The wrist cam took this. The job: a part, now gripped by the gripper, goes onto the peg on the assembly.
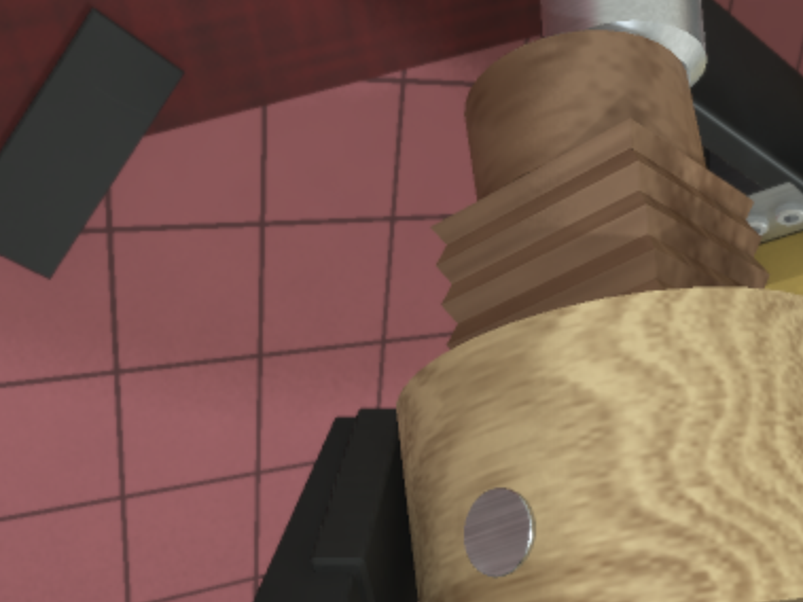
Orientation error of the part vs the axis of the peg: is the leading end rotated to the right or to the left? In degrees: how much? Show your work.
Leading end at (577, 102)
50 mm back along its center line: (649, 513)
If it were straight, that would be at (607, 524)
The difference has a component of 43.0 px to the right
At about 9.3 px/mm, that's 43.0 / 9.3 = 4.6 mm
Its tail end leans asin(4.6 / 50) = 5° that way, so its leading end points to the left
=> Left, 5 degrees
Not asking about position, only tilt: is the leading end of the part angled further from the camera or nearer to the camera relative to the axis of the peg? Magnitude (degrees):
Further, 4 degrees
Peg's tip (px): (627, 83)
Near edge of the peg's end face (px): (626, 48)
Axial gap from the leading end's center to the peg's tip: 1.6 mm
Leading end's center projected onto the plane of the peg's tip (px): (576, 89)
